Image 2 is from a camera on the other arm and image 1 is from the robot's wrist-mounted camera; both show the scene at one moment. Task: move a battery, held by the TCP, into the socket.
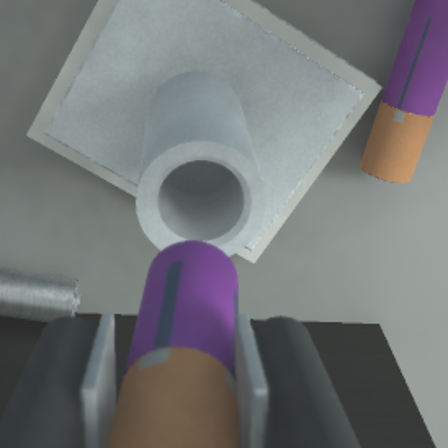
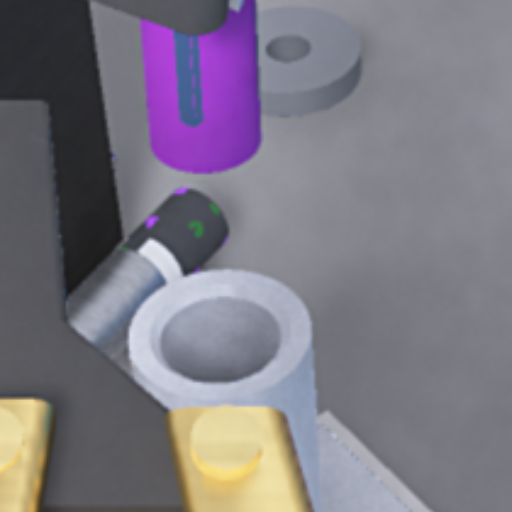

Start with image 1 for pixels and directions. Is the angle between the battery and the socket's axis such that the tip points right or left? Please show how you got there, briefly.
Tip at [192, 280]
30 mm back along its center line: [180, 392]
If it were straight, that would be at [196, 393]
The difference has a component of 16.8 px left
At about 8.17 px/mm, that's 16.8 / 8.17 = 2.1 mm
Its rear end leans asin(2.1 / 30) = 4° that way, so its tip points right
Final answer: Right
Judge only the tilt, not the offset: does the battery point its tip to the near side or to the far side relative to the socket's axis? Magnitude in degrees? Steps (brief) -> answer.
If it were straight, the battery would be seen about 27° from end-on
It's seen about 27° from end-on
Its rear end leans 27 - 27 = 0°
Final answer: 0 deg
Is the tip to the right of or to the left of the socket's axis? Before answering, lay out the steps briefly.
Tip at [192, 280], socket at [201, 204]
Gap along the axis ≈ 31.8 mm
Pushed straight in, it lands at [189, 205]
Its miss has a component of 11.4 px left
Scale that way ≈ 5.17 px/mm
Offset = 11.4 / 5.17 = 2.2 mm
Final answer: Left
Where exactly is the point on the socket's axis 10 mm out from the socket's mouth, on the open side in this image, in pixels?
[202, 224]
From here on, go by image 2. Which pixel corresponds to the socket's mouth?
[219, 332]
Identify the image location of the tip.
[205, 142]
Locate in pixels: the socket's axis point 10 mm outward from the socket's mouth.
[214, 279]
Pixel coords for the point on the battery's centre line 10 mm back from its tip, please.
[202, 77]
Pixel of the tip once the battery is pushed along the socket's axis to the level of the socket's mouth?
[224, 321]
